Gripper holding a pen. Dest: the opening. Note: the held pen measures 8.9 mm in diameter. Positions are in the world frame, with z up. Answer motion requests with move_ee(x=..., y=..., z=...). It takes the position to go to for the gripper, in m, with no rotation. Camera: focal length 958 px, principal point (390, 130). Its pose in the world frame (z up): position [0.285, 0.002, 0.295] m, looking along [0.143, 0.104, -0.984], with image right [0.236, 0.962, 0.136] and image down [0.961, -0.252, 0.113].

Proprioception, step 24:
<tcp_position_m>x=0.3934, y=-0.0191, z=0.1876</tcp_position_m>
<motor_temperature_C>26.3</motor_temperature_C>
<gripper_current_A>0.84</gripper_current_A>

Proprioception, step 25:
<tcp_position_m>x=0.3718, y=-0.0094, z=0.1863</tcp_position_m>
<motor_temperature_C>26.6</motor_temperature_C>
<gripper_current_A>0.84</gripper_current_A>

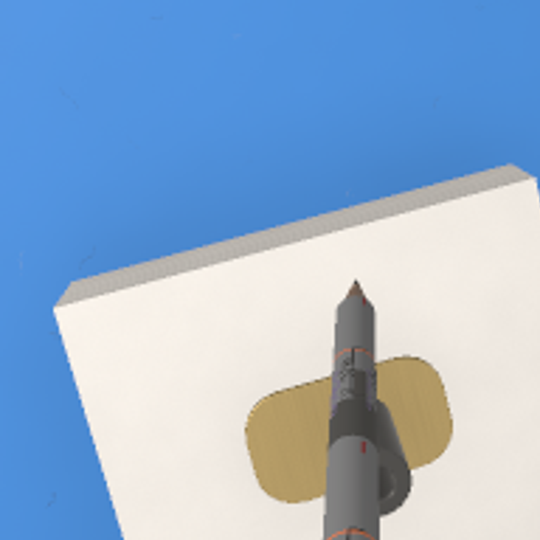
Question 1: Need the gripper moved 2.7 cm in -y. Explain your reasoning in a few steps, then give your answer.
Now at x=0.3718, y=-0.0094, z=0.1863
Move by x=0.0000, y=-0.0270, z=0.0000
x: 0.3718 + 0.0000 = 0.3718
y: -0.0094 - 0.0270 = -0.0364
z: 0.1863 + 0.0000 = 0.1863
=> move_ee(x=0.3718, y=-0.0364, z=0.1863)
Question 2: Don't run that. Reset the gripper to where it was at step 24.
move_ee(x=0.3934, y=-0.0191, z=0.1876)
